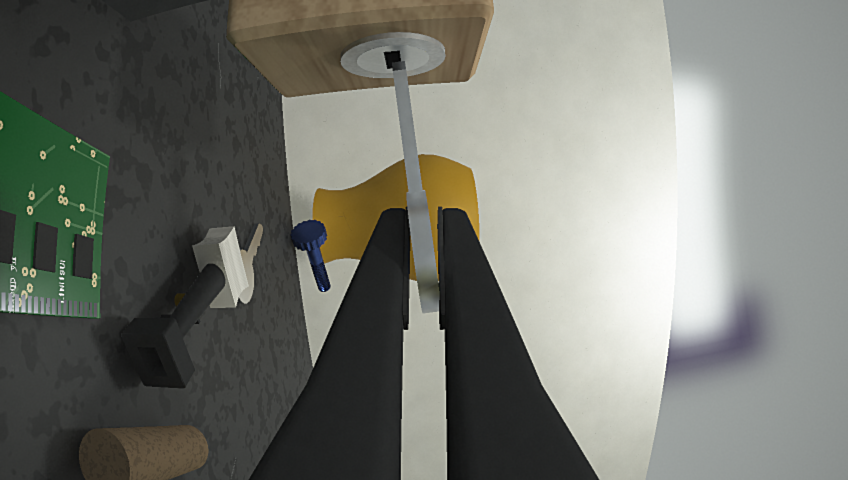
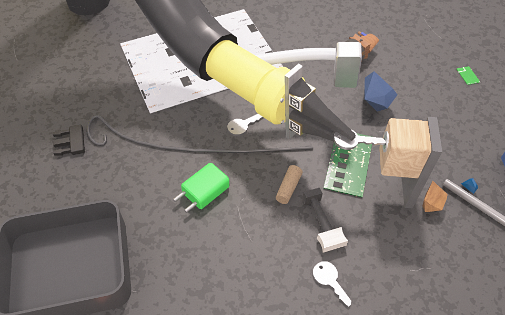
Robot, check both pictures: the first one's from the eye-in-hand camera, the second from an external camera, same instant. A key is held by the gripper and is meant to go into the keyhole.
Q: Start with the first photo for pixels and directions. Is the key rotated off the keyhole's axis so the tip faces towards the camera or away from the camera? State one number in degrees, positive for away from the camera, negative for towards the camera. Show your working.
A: Tip at (398, 63)
50 mm back along its center line: (430, 302)
If it were straight, that would be at (415, 305)
The difference has a component of 1.1 px away from the camera
At about 0.7 px/mm, that's 1.1 / 0.7 = 1.6 mm
Its tail end leans asin(1.6 / 50) = 2° that way, so its tip points towards the camera
Answer: -2
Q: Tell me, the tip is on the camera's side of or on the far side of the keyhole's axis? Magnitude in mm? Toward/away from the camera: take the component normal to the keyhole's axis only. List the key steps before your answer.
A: The first photo: tip at (398, 63), keyhole at (393, 59)
The second photo: tip at (385, 142), keyhole at (385, 141)
Let g be the gap along the axis, d the offset away from the first photo's camera, and s the offset to the right in the first photo
s ≈ 1.1 mm
In the first photo it looks 0.9 mm out along the axis: 0.92 g + 0.39 d = 0.9
In the second photo it looks 0.7 mm across the axis (down is positive): 0.8 d - 0.6 s = 0.7
Solving: g = 0.3 mm, d = 1.7 mm
Answer: far side, 1.7 mm
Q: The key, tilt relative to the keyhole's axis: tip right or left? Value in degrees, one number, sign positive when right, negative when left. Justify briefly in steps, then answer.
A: Tip at (398, 63)
50 mm back along its center line: (430, 302)
If it were straight, that would be at (415, 305)
The difference has a component of 15.9 px right
At about 4.97 px/mm, that's 15.9 / 4.97 = 3.2 mm
Its tail end leans asin(3.2 / 50) = 4° that way, so its tip points left
Answer: -4
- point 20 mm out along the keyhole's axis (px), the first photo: (398, 153)
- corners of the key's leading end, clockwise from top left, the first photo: (391, 62), (404, 60), (405, 65), (392, 66)
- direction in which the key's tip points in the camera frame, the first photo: [-0.13, -0.99, -0.03]
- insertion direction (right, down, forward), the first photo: [-0.07, -1.00, 0.00]
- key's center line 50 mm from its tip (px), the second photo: (335, 137)
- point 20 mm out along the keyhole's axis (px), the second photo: (365, 140)
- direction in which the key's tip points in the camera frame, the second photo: [1.00, 0.09, 0.02]
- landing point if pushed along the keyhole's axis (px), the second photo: (385, 142)
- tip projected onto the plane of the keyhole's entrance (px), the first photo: (398, 62)
